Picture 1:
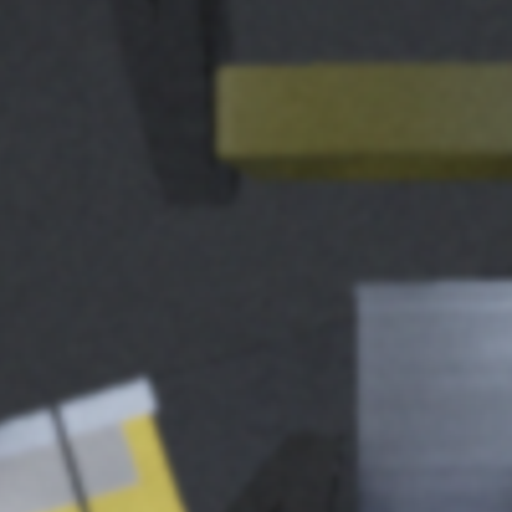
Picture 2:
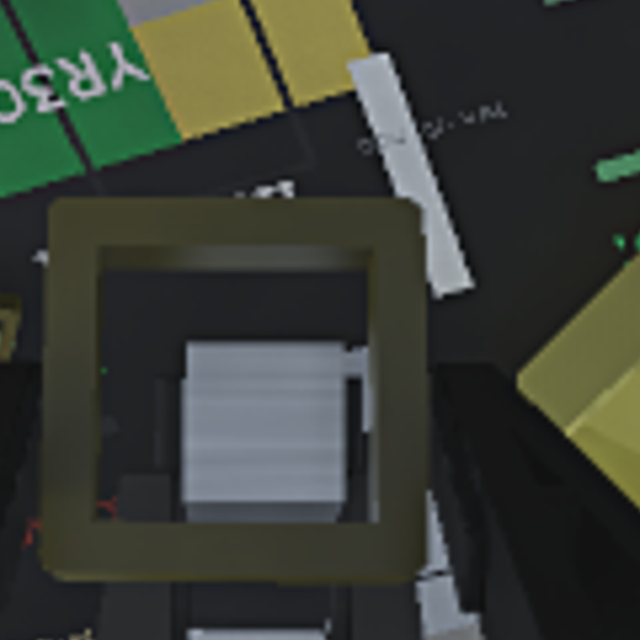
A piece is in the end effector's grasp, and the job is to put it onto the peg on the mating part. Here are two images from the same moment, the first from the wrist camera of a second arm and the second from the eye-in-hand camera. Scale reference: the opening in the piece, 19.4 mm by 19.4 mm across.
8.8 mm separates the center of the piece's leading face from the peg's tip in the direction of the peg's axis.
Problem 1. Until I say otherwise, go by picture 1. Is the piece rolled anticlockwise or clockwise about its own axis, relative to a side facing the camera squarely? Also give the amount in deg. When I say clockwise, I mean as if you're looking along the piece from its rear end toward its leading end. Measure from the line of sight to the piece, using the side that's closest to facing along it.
Clockwise, 1°
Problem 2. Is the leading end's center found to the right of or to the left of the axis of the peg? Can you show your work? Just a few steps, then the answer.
Leading end at [410, 169], peg at [440, 283]
Gap along the axis ≈ 8.8 mm
Pushed straight on, it lands at [411, 284]
Its miss has a component of 29.4 px to the left
Scale that way ≈ 13.02 px/mm
Offset = 29.4 / 13.02 = 2.3 mm
So: Left
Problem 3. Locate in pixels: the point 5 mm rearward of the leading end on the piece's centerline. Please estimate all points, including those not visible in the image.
[409, 105]
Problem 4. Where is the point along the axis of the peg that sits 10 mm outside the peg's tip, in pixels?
[439, 153]
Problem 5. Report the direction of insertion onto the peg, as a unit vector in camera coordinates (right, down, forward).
[0.01, 1.00, 0.04]
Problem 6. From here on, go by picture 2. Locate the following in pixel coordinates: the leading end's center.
[235, 399]
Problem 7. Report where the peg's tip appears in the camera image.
[264, 422]
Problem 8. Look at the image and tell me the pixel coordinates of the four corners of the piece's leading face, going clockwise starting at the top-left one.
[56, 220], [415, 223], [420, 582], [47, 580]
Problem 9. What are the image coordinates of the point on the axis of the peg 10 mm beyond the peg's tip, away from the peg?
[266, 398]
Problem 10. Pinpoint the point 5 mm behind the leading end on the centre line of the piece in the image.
[235, 386]
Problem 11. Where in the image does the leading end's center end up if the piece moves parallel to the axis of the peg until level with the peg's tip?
[235, 419]
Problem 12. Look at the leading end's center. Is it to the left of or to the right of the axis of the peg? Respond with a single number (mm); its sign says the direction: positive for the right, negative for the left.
-2.3
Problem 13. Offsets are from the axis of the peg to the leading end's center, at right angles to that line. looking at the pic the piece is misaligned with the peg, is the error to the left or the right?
to the left
